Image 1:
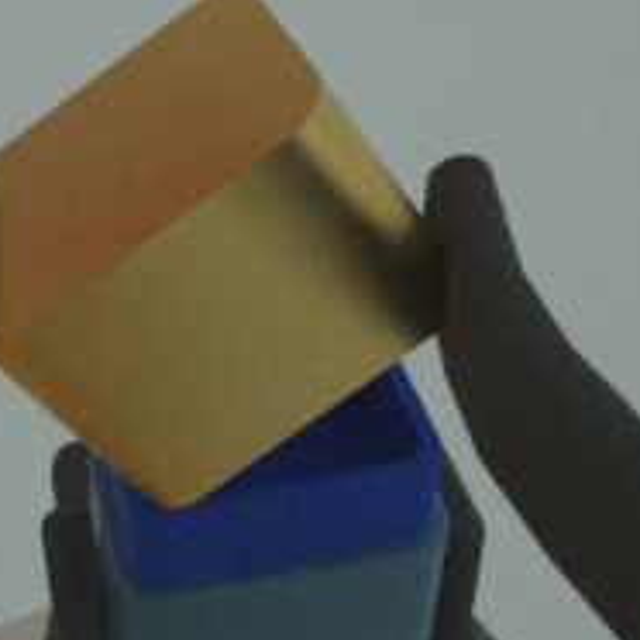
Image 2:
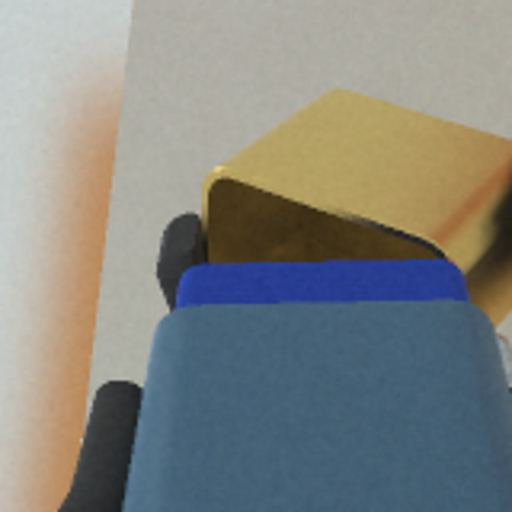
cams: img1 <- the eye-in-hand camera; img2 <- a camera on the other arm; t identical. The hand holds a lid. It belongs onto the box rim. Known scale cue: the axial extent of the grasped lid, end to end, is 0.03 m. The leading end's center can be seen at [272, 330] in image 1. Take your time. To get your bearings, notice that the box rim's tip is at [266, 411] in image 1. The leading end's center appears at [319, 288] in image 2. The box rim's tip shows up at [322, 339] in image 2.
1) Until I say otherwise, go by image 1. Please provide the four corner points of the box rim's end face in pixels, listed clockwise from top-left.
[95, 365], [379, 319], [453, 462], [132, 521]
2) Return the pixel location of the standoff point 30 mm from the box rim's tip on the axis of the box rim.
[275, 203]
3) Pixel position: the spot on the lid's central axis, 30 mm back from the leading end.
[115, 157]
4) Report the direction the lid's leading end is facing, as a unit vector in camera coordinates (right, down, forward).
[0.55, 0.64, 0.54]
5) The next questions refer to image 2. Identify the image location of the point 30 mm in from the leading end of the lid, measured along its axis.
[420, 196]
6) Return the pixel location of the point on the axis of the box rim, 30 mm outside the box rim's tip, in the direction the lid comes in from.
[318, 225]
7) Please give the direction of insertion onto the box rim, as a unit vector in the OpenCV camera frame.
[0.02, 0.54, -0.84]
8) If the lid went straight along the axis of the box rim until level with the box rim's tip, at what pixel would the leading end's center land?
[321, 341]
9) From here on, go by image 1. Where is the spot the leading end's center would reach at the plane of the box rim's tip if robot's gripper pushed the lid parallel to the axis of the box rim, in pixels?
[268, 414]
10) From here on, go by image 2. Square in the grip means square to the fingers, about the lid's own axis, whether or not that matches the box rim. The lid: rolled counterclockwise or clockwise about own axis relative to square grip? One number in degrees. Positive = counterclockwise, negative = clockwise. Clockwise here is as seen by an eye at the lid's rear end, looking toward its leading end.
20
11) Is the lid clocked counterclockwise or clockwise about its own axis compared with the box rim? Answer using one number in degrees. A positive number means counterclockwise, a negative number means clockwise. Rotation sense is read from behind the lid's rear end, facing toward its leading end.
4
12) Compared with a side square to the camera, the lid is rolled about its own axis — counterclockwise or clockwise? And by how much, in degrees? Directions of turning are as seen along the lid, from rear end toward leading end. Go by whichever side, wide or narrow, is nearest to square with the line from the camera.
Clockwise, 35°
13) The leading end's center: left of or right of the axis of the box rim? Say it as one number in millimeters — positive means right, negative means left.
-0.2
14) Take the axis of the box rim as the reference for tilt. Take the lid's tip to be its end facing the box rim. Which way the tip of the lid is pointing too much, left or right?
It points too much to the left.
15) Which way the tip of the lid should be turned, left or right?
It should be turned to the right.
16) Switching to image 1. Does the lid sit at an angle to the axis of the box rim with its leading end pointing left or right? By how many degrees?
Right, 31°
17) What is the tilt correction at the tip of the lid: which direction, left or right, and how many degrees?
Left, 31°
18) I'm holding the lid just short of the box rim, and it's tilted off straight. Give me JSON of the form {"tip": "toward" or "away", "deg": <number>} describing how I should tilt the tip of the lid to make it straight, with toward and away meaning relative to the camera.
{"tip": "toward", "deg": 10}
